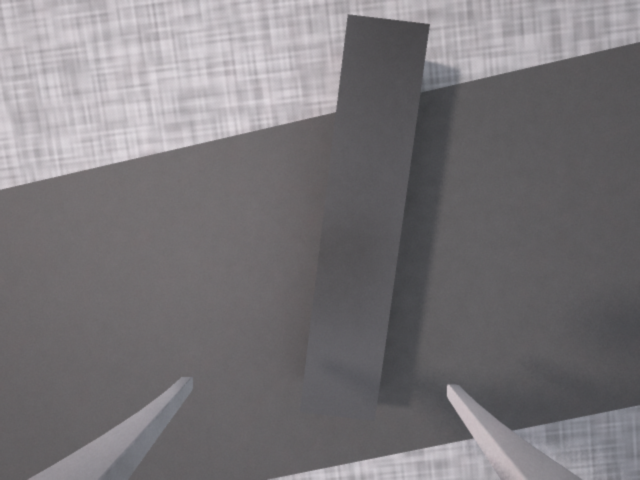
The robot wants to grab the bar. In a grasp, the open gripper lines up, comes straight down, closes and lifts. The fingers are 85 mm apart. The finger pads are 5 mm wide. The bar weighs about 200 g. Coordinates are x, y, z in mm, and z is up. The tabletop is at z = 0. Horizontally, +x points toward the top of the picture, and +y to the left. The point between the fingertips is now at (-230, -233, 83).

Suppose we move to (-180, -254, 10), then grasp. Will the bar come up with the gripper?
Yes.
